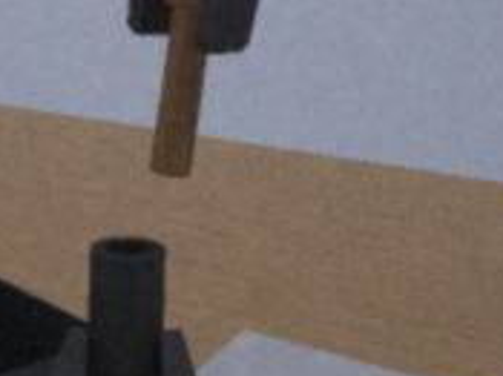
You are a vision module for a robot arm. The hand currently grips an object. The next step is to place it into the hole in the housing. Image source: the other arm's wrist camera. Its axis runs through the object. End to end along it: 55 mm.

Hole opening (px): (128, 247)
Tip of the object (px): (170, 170)
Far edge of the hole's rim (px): (128, 240)
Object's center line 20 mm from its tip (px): (185, 66)
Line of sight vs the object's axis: 73 deg
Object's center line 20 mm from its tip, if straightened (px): (172, 63)
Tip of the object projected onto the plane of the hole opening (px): (167, 260)

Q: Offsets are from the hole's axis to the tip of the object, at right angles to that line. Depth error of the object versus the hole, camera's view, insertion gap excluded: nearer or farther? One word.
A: nearer

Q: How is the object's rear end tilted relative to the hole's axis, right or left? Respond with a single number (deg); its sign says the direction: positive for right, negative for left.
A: +7

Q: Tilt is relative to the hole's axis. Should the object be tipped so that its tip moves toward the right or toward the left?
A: Its tip should move toward the right.

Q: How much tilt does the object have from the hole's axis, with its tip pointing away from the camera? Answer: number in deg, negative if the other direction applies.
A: +5
